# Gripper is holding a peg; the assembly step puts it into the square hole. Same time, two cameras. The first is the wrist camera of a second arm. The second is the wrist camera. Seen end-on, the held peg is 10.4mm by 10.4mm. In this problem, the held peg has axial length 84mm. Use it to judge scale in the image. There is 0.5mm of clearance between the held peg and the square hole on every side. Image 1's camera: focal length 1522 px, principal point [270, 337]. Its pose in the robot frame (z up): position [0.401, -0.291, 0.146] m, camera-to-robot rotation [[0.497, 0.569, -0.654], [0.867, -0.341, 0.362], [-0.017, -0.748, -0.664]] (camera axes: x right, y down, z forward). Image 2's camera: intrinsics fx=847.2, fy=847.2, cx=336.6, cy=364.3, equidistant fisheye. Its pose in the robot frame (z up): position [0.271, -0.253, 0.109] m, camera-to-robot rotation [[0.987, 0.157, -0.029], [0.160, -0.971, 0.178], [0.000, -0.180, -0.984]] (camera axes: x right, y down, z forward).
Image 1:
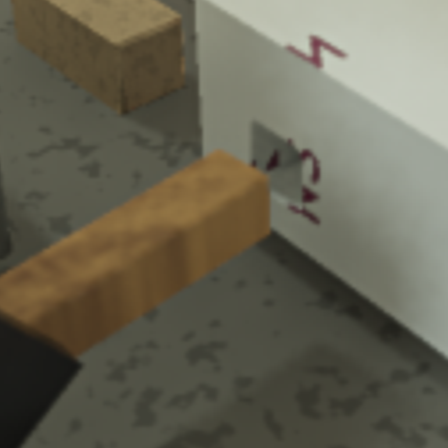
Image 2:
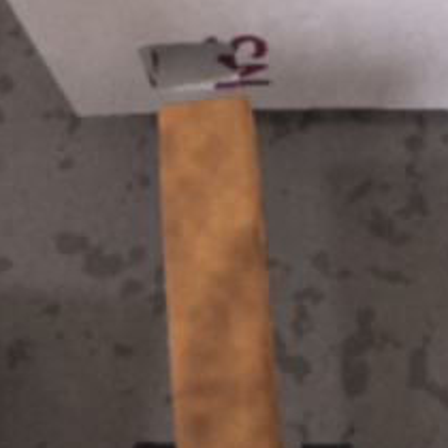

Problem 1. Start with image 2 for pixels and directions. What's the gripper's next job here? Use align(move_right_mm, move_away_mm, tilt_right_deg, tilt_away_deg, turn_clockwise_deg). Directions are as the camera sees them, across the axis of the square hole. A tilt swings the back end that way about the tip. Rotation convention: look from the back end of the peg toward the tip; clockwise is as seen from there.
align(-2.5, 1.5, -6, 0, 0)

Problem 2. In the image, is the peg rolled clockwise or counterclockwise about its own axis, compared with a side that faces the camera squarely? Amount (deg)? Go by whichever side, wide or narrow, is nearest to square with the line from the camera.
counterclockwise, 7°
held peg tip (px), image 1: [246, 190]
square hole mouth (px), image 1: [275, 166]
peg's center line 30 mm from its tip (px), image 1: [79, 292]
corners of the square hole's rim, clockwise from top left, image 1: [249, 115], [301, 150], [301, 217], [251, 181]
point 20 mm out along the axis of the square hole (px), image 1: [162, 221]
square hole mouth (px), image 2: [190, 67]
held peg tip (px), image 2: [208, 117]
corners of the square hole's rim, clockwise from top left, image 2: [134, 45], [231, 40], [241, 88], [153, 91]
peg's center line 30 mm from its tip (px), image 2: [225, 369]
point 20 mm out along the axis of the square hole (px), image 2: [180, 219]
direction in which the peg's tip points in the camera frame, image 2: [-0.10, -0.98, 0.16]
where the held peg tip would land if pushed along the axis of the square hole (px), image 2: [211, 62]
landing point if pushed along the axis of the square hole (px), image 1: [288, 169]
